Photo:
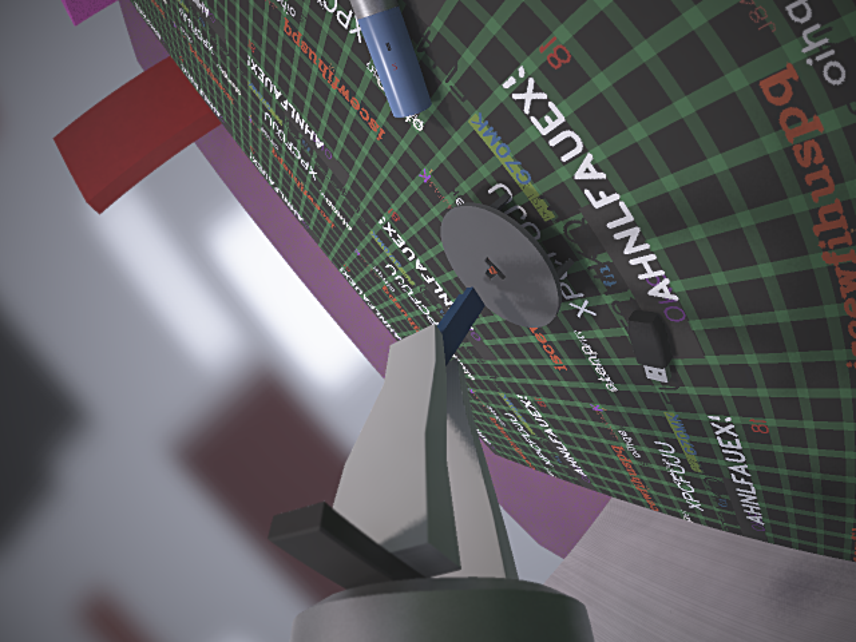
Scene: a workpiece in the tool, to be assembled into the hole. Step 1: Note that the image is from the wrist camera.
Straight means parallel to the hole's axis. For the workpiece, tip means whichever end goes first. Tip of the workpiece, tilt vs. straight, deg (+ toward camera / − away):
-9°
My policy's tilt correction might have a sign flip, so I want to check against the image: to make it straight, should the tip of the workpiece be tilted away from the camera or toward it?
The tip should be tilted toward the camera.
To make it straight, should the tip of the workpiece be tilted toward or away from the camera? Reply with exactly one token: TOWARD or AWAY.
TOWARD
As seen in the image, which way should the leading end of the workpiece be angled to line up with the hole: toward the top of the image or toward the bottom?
bottom
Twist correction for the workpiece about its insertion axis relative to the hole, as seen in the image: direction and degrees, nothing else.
counterclockwise 30°
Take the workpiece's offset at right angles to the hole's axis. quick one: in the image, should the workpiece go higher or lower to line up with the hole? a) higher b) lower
a
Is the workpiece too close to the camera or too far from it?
Too far
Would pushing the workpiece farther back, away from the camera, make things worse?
Yes
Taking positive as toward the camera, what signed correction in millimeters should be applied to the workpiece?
+8.6 mm
